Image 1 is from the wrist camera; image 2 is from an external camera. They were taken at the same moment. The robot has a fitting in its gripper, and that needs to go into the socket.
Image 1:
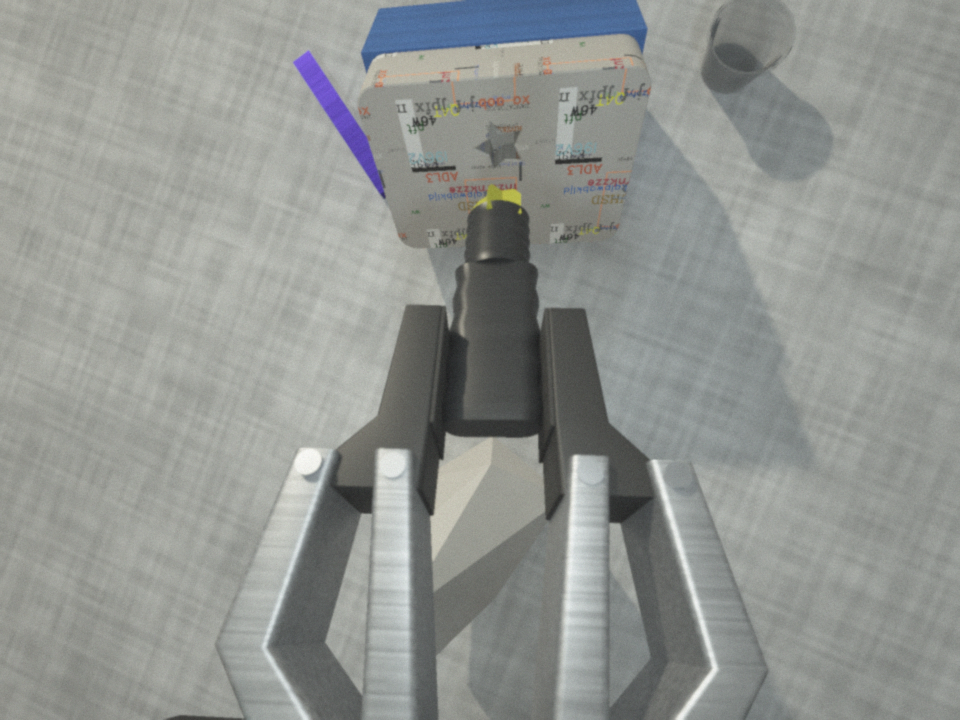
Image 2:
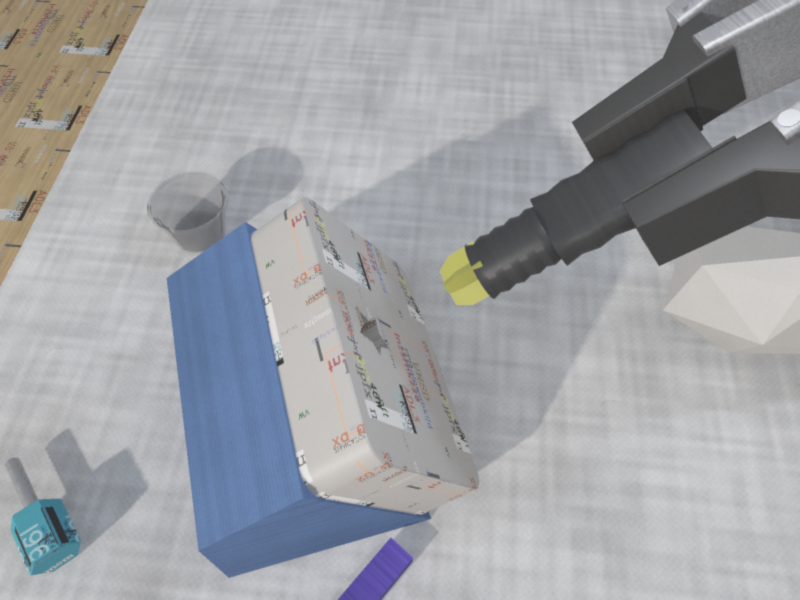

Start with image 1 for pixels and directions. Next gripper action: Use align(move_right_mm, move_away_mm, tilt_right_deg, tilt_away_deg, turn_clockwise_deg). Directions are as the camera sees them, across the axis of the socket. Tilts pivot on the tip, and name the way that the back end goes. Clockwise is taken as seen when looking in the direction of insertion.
align(0.0, -0.1, 0, 0, 0)

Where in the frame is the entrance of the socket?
[500, 147]

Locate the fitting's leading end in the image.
[498, 199]

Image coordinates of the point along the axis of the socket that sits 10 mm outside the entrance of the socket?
[499, 164]

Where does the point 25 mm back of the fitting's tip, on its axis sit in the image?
[497, 255]

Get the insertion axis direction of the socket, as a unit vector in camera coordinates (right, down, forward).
[0.04, -0.85, 0.53]

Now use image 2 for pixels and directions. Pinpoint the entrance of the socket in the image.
[374, 332]

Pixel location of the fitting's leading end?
[450, 288]

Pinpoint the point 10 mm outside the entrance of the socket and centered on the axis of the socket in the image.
[400, 317]

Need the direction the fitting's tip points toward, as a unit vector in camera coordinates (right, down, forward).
[-0.81, 0.48, 0.33]

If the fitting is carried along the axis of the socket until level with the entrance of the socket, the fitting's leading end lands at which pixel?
[374, 332]

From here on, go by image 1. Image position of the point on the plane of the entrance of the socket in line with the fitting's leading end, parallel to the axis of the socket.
[500, 147]

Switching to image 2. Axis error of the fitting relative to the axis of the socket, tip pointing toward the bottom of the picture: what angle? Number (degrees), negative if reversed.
0
